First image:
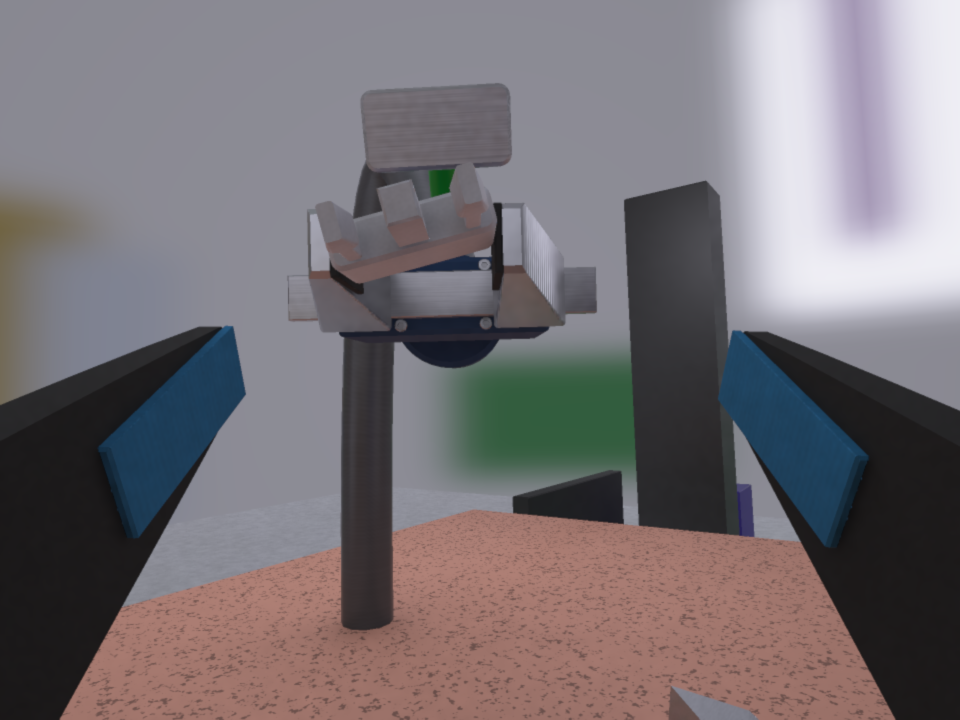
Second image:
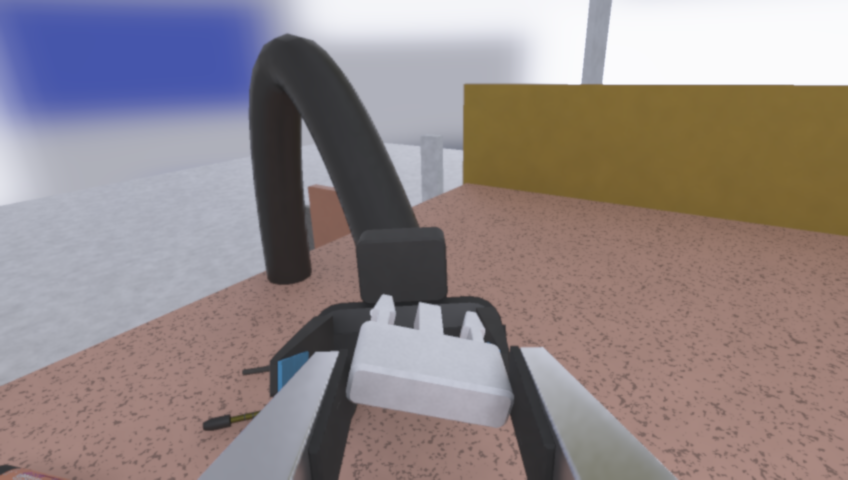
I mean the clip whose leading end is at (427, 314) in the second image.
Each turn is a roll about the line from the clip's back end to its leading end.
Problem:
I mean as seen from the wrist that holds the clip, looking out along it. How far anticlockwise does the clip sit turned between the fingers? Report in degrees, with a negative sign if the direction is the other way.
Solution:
-14
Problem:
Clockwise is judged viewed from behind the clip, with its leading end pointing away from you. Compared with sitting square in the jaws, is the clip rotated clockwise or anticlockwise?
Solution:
clockwise
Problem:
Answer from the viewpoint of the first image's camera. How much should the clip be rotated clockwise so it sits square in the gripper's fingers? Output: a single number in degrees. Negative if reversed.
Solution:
14
